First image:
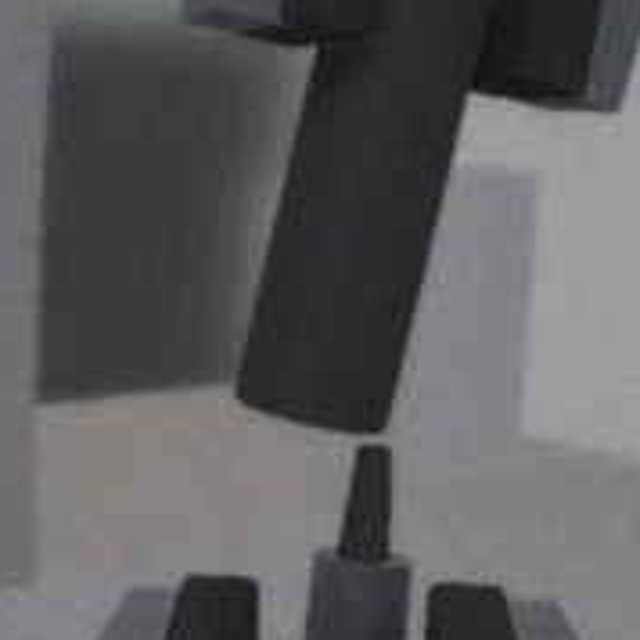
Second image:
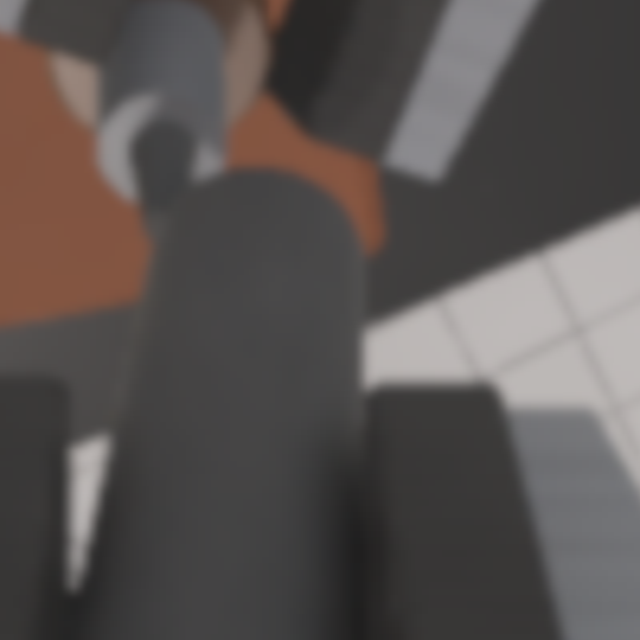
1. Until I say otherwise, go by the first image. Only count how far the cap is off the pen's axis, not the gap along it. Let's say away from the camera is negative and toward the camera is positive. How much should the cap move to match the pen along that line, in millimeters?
-0.8 mm

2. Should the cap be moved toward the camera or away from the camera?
away from the camera

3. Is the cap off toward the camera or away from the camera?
toward the camera

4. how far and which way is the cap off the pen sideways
5.4 mm left

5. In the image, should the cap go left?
No

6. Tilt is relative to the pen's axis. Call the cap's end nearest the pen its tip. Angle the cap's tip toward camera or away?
toward

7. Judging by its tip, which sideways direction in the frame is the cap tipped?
Left
